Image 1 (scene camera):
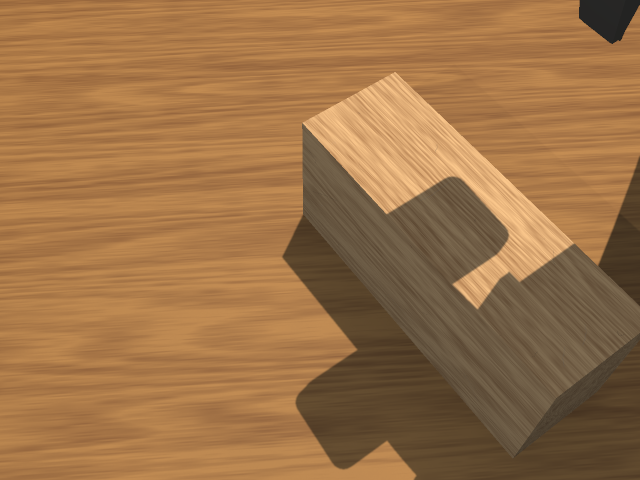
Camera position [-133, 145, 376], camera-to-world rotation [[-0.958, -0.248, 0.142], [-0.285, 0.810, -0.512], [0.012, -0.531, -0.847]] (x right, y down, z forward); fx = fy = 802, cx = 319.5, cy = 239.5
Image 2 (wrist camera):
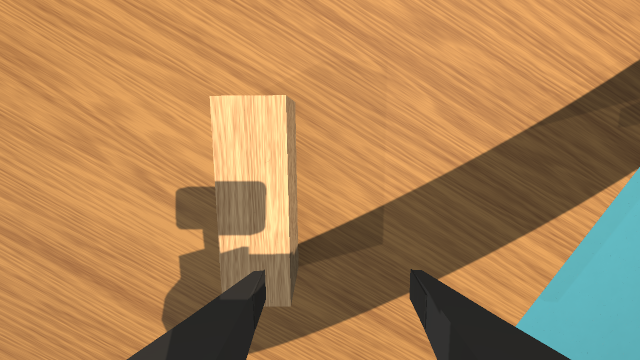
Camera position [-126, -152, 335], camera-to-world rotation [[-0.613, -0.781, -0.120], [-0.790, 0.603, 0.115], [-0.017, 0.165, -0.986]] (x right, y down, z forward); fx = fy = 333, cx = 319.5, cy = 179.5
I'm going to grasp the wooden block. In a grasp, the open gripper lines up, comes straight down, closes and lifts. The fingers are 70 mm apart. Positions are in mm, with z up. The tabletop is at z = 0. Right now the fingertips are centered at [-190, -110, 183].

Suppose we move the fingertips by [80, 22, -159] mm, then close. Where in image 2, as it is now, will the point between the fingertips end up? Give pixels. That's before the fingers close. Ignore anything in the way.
[261, 153]

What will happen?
It's held firmly, and lifts cleanly.
